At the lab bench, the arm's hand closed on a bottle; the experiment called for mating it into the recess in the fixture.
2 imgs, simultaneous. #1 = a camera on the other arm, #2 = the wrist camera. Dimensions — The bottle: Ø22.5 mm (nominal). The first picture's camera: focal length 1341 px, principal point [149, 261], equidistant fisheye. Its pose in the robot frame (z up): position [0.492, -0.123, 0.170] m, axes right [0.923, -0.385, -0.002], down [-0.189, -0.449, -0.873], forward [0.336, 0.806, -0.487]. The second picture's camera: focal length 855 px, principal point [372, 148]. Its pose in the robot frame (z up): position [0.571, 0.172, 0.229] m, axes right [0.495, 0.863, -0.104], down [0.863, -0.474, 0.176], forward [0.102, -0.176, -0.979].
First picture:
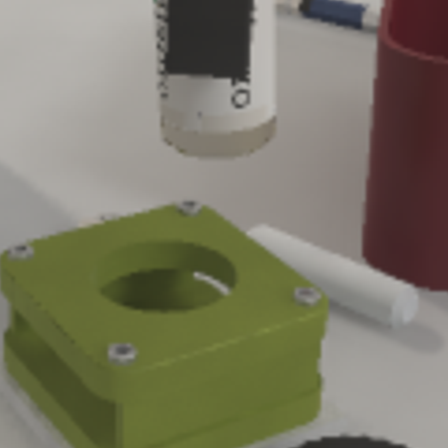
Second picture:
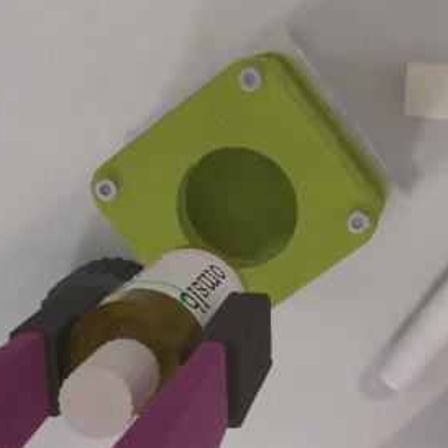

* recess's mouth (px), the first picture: [164, 274]
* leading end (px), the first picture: [218, 140]
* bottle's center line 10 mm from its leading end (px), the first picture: [216, 93]
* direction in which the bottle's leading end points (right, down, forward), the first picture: [0.05, 0.89, 0.46]
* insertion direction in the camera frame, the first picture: [0.00, 0.87, 0.49]
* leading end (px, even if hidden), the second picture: [199, 294]
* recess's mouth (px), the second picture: [236, 208]
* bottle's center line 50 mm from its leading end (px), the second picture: [107, 391]
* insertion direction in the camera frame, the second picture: [0.10, -0.18, 0.98]
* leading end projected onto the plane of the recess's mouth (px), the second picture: [238, 250]
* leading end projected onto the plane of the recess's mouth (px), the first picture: [215, 277]
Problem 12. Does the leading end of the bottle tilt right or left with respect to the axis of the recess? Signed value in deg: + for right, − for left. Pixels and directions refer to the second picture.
-1
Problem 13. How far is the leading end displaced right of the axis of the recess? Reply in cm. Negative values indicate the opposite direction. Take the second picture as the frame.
0.0
